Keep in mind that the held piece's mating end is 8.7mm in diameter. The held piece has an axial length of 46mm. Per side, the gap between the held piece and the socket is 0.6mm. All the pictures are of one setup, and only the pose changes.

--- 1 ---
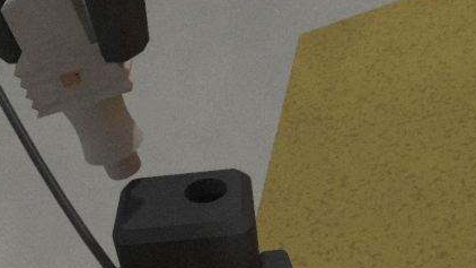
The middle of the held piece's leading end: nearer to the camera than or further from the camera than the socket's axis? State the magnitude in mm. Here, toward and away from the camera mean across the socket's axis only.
Further, 14 mm
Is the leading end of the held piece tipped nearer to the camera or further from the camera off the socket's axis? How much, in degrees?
Further, 1°
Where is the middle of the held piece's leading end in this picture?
x=125, y=169
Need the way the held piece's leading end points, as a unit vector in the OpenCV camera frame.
[0.31, 0.71, 0.63]

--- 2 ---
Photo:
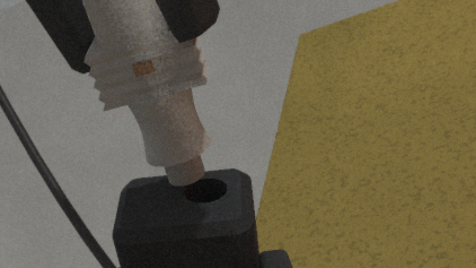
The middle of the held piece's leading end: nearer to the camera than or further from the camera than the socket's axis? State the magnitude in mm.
Further, 2 mm
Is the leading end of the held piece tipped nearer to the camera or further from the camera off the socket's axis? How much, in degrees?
Nearer, 6°
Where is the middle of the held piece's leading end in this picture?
x=187, y=176
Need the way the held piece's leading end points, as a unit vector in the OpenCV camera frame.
[0.28, 0.80, 0.54]

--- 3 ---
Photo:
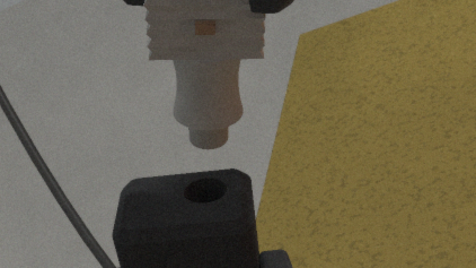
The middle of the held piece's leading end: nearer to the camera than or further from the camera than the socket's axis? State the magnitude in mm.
Further, 2 mm
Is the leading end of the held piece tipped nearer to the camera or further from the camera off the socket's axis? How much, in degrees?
Further, 4°
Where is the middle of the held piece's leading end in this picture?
x=208, y=138
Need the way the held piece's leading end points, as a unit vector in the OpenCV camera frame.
[0.02, 0.73, 0.68]

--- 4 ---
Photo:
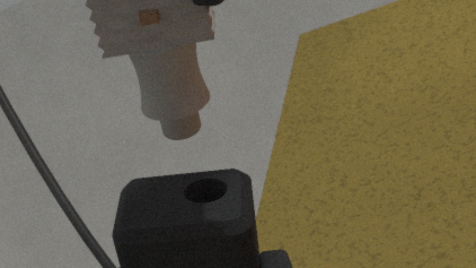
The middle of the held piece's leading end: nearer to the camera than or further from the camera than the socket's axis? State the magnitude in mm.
Further, 4 mm
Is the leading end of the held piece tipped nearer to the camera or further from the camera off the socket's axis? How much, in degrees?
Further, 2°
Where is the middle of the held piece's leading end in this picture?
x=182, y=129
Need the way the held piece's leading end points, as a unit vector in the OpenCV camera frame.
[0.19, 0.73, 0.66]

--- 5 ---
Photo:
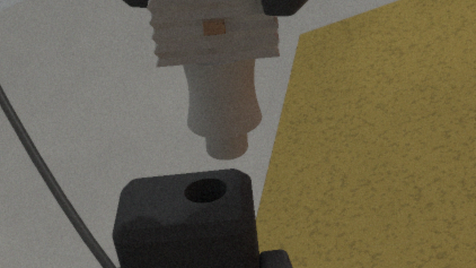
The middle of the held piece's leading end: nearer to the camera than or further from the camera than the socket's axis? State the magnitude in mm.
Nearer, 8 mm
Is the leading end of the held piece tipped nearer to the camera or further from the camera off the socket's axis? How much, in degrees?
Further, 1°
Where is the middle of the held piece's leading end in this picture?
x=227, y=149
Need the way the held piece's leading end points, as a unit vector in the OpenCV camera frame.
[0.10, 0.76, 0.64]

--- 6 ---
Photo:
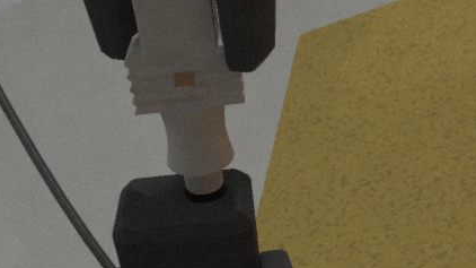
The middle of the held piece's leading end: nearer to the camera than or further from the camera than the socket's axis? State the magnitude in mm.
0 mm
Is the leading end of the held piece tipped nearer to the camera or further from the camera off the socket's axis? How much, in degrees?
0°
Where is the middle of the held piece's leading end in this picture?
x=204, y=184
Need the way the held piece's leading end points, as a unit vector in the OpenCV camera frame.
[0.14, 0.77, 0.63]
